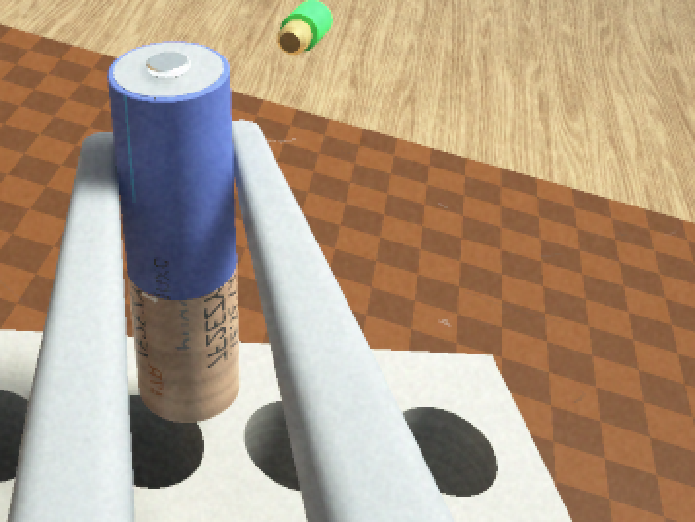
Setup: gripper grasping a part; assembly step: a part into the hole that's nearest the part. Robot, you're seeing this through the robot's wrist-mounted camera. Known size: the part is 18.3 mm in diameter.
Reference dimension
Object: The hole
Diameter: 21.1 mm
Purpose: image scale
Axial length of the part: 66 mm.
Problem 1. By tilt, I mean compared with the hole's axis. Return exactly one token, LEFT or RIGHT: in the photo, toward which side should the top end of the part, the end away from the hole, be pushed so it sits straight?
RIGHT
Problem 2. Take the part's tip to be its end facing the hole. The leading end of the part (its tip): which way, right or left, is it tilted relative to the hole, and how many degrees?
Right, 12°
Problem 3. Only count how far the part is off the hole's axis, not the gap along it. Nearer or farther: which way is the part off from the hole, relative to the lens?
Farther
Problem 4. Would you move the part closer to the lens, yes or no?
Yes
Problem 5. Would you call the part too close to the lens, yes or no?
No
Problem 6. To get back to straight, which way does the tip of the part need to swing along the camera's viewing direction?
Toward the camera
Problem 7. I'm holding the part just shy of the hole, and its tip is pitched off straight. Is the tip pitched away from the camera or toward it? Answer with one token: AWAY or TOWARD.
AWAY
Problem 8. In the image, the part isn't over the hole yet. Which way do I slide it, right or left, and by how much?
Left, 5 mm
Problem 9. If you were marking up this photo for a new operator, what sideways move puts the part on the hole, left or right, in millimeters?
Left, 5 mm
